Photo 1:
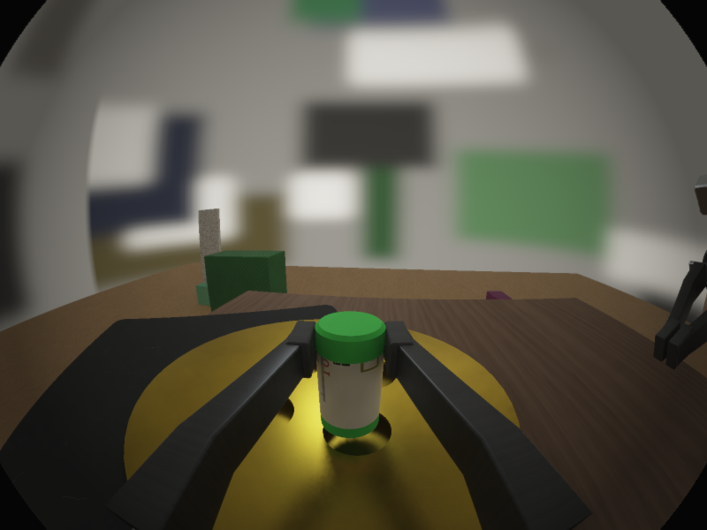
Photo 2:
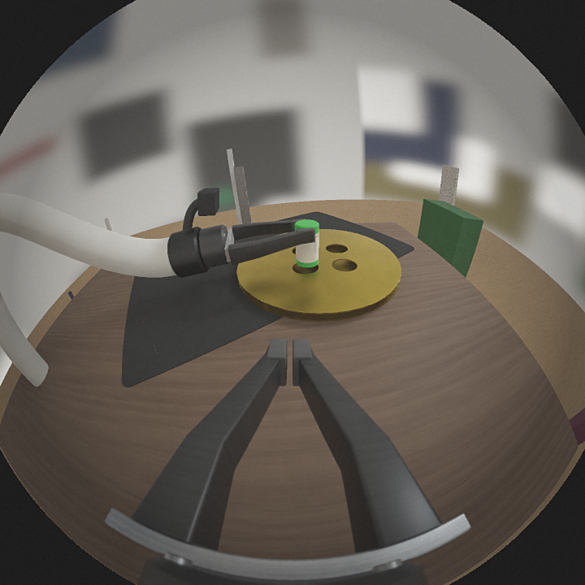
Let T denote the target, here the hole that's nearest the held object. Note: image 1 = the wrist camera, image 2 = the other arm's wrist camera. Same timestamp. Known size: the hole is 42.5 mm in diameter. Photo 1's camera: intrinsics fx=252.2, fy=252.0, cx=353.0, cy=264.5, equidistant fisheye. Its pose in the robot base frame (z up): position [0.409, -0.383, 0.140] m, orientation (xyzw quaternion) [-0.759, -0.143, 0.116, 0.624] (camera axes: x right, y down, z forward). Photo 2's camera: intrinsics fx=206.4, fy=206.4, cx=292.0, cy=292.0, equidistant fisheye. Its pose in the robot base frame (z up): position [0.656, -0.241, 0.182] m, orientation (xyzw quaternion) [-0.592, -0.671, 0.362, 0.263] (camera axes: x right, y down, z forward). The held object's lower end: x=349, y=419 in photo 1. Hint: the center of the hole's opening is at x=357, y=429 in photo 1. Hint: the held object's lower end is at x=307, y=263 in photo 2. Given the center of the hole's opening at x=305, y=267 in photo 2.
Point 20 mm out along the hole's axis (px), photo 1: x=357, y=407
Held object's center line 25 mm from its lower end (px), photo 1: x=349, y=389
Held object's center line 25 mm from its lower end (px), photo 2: x=307, y=249
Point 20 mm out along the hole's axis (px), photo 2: x=305, y=256
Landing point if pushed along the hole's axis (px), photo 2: x=307, y=265
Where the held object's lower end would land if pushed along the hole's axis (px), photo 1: x=349, y=424

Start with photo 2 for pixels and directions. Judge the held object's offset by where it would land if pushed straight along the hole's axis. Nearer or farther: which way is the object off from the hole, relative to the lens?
Farther

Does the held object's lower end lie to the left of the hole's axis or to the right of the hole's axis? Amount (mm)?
3.3 mm right

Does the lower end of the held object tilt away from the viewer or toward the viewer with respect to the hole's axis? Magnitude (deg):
0 degrees
